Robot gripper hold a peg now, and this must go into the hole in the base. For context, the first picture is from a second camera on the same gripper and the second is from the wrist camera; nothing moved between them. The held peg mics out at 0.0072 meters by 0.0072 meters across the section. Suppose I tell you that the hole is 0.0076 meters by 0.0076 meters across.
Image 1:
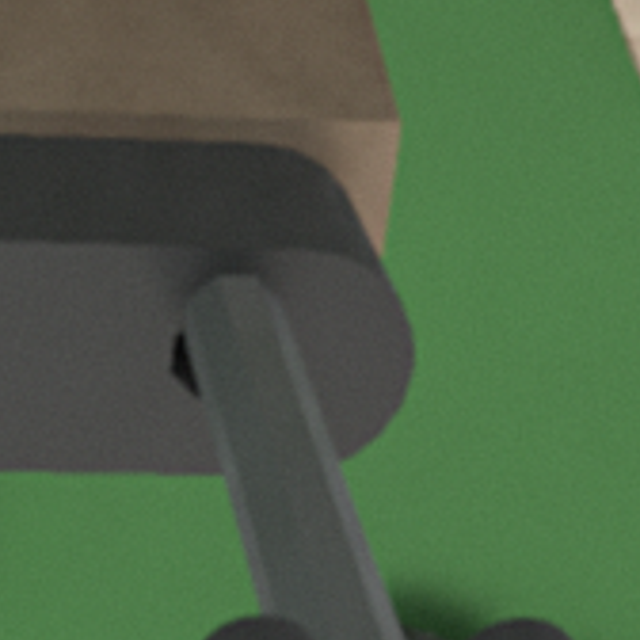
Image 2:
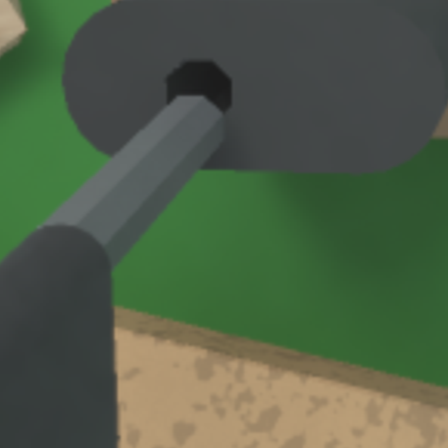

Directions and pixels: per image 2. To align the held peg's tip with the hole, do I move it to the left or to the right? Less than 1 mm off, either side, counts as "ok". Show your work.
Tip at (192, 126), hole at (198, 92)
Gap along the axis ≈ 1.2 mm
Pushed straight in, it lands at (195, 124)
Its miss has a component of 4.8 px to the left
Scale that way ≈ 8.58 px/mm
Offset = 4.8 / 8.58 = 0.6 mm
Answer: ok
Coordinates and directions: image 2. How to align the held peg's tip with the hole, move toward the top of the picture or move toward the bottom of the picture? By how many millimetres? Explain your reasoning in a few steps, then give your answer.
Tip at (192, 126), hole at (198, 92)
Gap along the axis ≈ 1.2 mm
Pushed straight in, it lands at (195, 124)
Its miss has a component of 32.1 px toward the bottom of the picture
Scale that way ≈ 8.46 px/mm
Offset = 32.1 / 8.46 = 3.8 mm
Answer: 3.8 mm up
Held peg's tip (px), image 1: (232, 318)
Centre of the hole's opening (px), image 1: (219, 355)
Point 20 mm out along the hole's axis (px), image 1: (259, 478)
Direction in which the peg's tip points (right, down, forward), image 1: [-0.07, -0.49, 0.87]
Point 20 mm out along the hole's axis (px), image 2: (141, 141)
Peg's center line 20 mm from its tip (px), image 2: (137, 183)
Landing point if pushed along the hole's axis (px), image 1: (230, 312)
